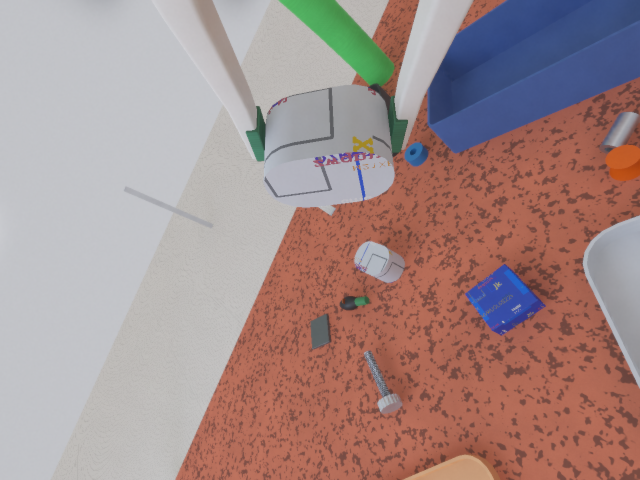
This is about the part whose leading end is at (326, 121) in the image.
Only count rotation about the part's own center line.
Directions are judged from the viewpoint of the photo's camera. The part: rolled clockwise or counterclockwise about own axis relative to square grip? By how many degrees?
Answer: Counterclockwise, 8°
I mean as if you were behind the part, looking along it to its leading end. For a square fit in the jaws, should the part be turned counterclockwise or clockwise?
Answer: Clockwise
